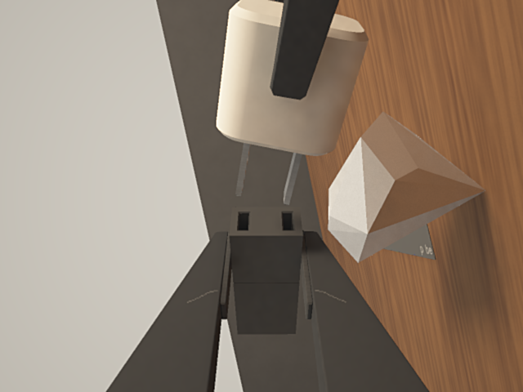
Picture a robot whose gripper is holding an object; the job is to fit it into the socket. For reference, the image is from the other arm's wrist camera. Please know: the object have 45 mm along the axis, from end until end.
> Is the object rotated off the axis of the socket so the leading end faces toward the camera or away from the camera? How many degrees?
toward, 4°
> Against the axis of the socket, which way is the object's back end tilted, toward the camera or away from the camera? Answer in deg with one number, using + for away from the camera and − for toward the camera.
4
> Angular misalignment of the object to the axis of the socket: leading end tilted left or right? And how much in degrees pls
left, 10°
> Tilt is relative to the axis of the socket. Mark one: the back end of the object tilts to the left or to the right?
right
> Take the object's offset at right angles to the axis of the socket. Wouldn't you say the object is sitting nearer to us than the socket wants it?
Yes
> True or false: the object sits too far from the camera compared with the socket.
False
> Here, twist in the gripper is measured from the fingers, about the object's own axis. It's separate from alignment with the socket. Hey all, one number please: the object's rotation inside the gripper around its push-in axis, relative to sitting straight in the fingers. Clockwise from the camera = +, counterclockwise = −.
5°
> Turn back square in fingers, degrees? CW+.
-5°
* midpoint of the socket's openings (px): (265, 220)
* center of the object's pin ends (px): (262, 194)
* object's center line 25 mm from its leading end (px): (281, 105)
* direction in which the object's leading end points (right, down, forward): [-0.17, 0.82, 0.55]
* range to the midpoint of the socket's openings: 11.3 cm
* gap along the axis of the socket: 10.9 mm
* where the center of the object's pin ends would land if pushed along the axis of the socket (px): (263, 224)
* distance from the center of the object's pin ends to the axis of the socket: 1.9 mm
